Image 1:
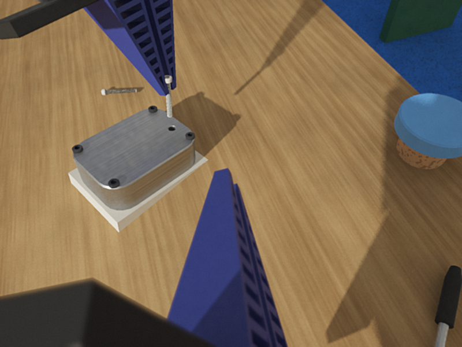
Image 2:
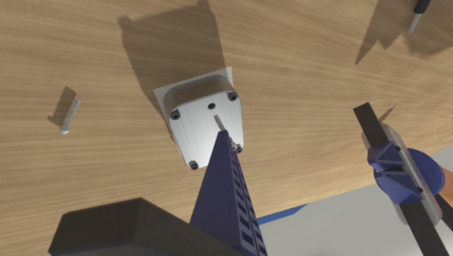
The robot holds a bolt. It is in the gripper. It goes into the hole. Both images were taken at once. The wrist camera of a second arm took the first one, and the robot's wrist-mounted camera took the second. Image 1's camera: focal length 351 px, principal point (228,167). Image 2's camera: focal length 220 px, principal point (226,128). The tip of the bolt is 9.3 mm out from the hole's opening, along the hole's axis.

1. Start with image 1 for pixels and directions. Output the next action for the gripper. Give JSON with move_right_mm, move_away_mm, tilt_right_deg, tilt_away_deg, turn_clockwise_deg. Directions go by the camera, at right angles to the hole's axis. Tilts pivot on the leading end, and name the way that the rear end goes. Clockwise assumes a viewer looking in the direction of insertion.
{"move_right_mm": 0.5, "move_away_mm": -0.4, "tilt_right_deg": -2, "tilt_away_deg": -1, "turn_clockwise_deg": 0}
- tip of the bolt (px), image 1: (169,115)
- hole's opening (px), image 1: (171,128)
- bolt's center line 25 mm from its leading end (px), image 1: (167,79)
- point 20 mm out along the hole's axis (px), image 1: (169,101)
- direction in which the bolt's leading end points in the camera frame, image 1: [-0.07, 0.69, 0.72]
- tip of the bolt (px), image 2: (215,116)
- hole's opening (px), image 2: (211,106)
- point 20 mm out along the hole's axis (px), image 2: (223,128)
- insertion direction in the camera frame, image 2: [-0.35, -0.66, 0.67]
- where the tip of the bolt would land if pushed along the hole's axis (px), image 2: (210,106)
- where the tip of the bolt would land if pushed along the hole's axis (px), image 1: (171,127)
